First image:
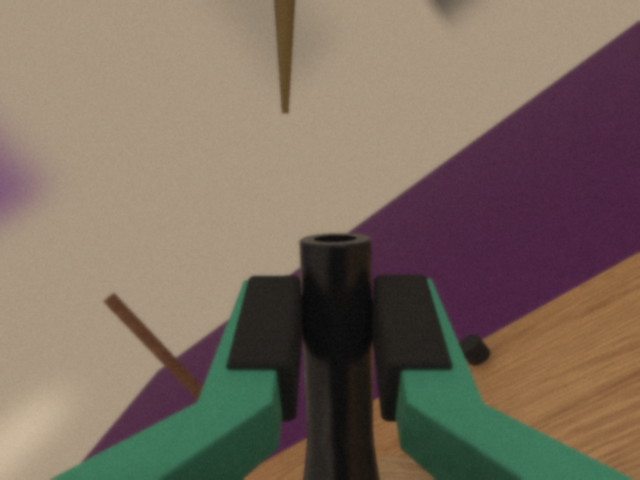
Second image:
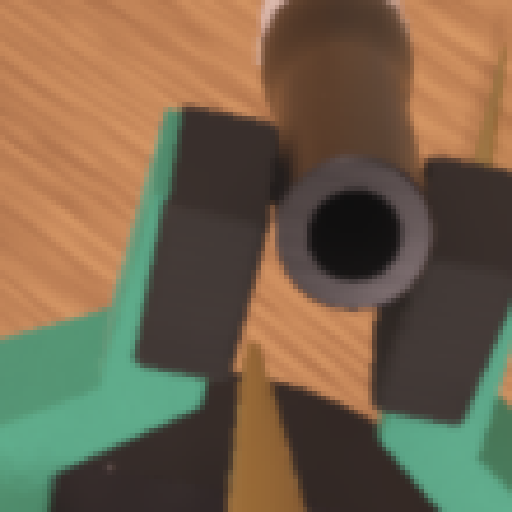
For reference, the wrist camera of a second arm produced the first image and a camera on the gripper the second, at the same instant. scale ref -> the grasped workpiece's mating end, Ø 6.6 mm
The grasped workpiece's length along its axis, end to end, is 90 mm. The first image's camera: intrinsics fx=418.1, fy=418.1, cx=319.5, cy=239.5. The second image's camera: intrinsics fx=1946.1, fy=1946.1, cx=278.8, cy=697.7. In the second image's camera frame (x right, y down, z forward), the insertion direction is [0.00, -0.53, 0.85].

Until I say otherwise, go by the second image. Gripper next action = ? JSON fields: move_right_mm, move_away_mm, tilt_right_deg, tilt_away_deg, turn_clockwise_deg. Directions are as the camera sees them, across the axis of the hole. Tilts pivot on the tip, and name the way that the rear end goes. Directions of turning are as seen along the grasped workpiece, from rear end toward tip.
{"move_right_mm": 8.9, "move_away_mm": -0.7, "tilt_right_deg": -2, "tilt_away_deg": 0, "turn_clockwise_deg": 0}
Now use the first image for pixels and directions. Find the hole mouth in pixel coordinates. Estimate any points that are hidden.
[335, 238]
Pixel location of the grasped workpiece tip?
[285, 113]
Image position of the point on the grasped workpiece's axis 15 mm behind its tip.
[284, 24]
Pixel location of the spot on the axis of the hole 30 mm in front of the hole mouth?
[331, 78]
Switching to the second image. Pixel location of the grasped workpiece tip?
[252, 349]
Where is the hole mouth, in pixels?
[354, 236]
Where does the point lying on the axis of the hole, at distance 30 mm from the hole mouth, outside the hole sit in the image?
[368, 366]
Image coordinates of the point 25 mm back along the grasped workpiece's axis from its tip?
[263, 488]
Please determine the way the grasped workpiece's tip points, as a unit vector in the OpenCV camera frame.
[-0.04, -0.53, 0.85]
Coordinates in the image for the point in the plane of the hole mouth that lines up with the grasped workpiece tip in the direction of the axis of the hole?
[255, 248]
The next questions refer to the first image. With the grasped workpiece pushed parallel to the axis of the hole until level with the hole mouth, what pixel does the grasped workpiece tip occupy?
[290, 242]
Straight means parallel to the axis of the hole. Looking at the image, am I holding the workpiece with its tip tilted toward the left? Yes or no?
Yes
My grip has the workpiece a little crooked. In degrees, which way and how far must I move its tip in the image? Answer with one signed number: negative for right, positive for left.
-2°
